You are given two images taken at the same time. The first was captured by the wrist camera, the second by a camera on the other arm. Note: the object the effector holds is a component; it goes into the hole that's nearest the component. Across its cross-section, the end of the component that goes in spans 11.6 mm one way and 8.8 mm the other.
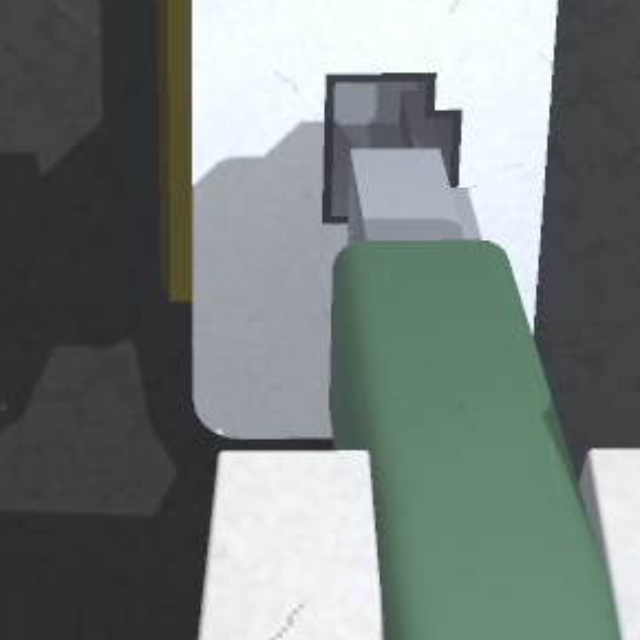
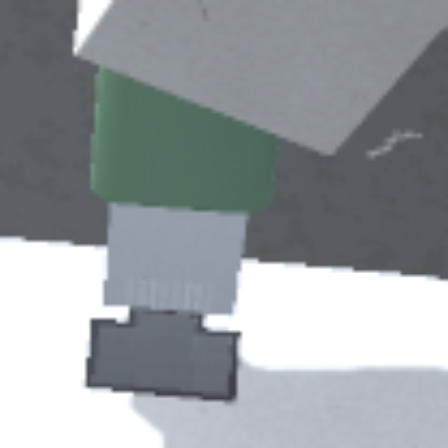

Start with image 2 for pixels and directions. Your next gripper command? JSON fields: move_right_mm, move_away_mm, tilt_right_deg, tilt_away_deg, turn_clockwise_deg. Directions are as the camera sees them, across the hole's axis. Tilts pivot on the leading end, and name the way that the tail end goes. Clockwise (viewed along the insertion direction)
{"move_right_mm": 0.1, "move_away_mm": 0.0, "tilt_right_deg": 1, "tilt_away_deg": 0, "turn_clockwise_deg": 0}

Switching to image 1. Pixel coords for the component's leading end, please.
(392, 215)

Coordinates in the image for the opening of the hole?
(378, 149)

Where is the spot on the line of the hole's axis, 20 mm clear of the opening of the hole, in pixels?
(407, 294)

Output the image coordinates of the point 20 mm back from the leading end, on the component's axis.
(426, 377)

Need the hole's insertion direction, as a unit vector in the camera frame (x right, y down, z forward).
[0.00, -0.37, 0.93]

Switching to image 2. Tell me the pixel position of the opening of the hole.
(162, 359)

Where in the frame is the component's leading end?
(170, 285)

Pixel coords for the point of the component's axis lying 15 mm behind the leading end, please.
(183, 163)

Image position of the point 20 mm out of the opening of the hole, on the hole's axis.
(181, 204)

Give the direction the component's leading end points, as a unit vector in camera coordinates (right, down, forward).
[0.02, 0.61, 0.79]

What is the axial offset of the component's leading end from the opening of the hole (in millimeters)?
9.8

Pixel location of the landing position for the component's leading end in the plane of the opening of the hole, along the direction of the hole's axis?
(161, 359)

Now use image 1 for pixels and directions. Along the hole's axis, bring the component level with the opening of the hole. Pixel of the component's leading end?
(378, 148)
